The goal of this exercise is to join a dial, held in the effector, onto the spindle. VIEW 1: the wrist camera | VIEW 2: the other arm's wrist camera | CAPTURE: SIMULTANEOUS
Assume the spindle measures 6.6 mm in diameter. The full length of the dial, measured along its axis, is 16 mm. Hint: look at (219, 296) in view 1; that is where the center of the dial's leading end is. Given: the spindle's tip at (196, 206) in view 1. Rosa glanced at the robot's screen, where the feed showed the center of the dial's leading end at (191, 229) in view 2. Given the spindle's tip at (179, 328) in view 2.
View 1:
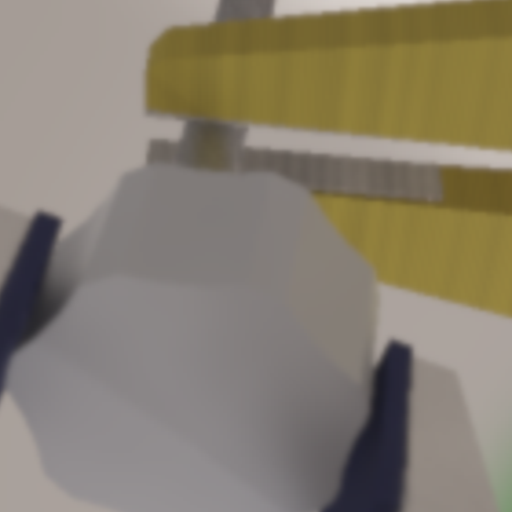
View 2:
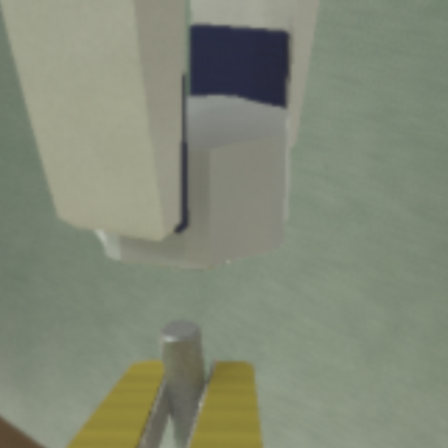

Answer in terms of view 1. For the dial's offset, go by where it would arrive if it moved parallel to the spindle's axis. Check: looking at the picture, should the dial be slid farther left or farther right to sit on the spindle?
Farther left
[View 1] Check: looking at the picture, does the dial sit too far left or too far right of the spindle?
Too far right
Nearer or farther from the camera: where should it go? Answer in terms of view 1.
farther
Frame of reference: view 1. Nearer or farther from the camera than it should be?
nearer
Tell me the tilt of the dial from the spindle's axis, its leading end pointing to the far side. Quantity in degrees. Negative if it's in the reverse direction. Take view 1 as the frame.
+3
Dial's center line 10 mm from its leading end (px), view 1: (200, 368)
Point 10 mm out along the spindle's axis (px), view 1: (181, 269)
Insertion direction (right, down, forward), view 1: [0.00, -0.68, 0.73]
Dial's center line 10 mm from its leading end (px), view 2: (190, 161)
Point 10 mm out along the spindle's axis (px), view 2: (172, 270)
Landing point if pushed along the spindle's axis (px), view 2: (203, 343)
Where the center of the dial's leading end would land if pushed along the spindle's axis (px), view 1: (245, 173)
